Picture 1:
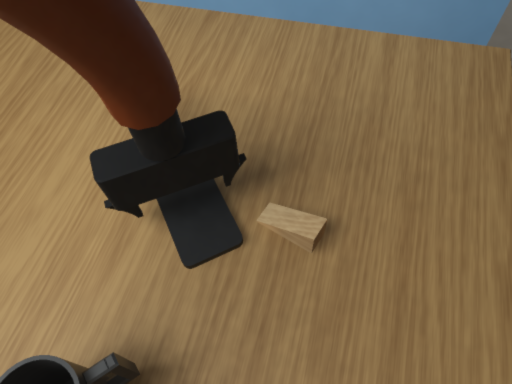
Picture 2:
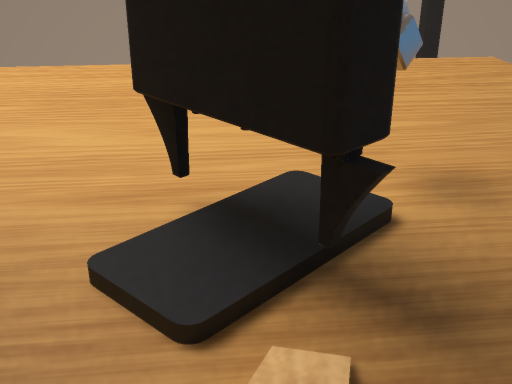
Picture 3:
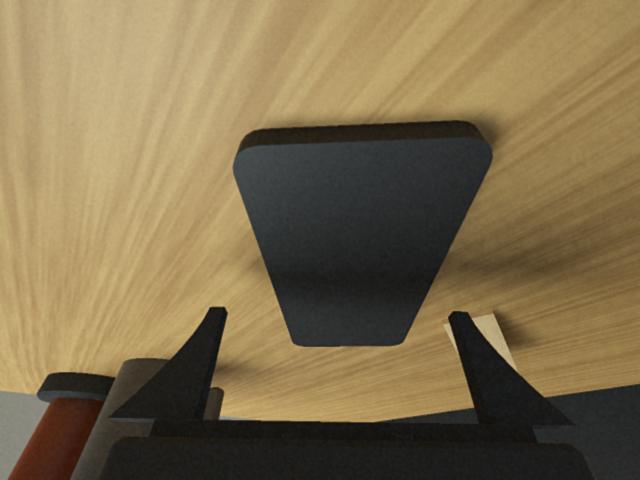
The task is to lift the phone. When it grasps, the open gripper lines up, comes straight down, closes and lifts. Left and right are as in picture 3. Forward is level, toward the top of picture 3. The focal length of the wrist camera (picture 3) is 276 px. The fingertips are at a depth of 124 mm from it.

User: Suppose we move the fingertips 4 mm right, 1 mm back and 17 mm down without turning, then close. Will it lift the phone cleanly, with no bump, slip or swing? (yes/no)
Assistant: yes
